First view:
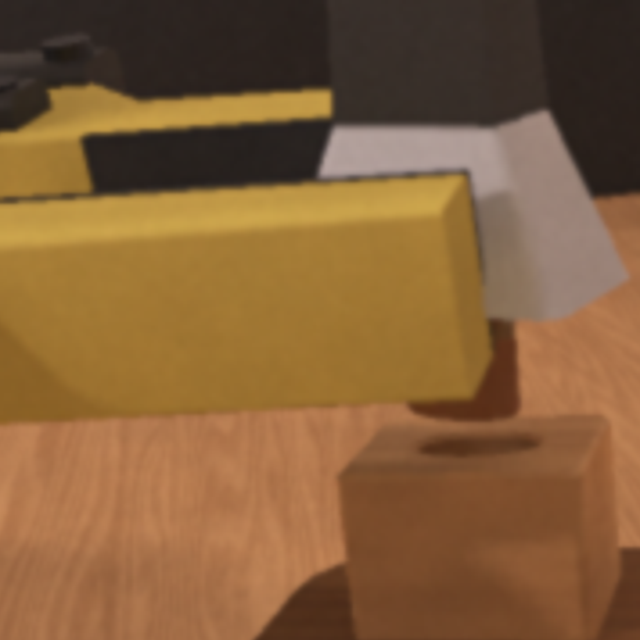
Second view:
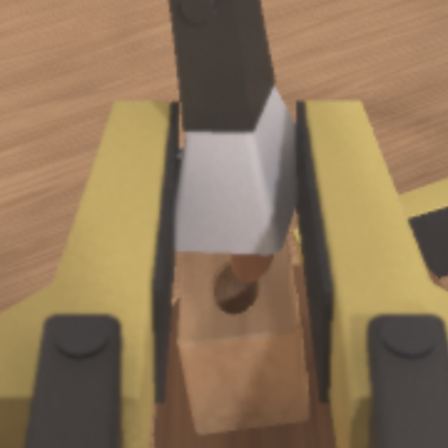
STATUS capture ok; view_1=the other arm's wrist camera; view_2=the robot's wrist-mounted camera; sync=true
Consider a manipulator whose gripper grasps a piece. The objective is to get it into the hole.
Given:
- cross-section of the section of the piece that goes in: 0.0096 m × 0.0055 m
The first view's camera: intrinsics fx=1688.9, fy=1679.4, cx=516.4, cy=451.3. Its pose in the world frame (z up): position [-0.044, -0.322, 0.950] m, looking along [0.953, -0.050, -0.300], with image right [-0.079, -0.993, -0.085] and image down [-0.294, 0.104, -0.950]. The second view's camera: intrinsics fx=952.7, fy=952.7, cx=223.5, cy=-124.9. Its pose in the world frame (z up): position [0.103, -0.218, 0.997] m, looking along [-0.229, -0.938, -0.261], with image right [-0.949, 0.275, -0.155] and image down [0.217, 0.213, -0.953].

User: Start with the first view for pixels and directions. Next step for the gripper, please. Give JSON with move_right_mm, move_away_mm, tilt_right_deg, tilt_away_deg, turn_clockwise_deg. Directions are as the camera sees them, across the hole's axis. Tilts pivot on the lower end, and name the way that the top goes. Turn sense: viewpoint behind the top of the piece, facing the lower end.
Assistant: {"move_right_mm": 0.8, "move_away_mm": 2.9, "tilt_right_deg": -1, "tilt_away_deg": 2, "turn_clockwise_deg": -14}
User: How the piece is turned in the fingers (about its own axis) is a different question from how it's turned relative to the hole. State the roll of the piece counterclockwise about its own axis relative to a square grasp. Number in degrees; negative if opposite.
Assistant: -14
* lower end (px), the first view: (463, 410)
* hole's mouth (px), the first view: (476, 443)
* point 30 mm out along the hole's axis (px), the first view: (439, 60)
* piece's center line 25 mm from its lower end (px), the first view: (438, 83)
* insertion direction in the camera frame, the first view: [0.08, 0.95, 0.30]
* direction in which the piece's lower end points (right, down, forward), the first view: [0.06, 0.94, 0.33]
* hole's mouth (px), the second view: (235, 285)
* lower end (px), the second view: (253, 259)
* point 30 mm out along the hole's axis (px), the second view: (199, 85)
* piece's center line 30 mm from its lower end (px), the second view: (223, 52)
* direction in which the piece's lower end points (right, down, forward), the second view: [0.13, 0.96, 0.23]
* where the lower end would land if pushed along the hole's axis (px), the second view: (257, 282)
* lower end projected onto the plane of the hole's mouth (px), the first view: (467, 455)
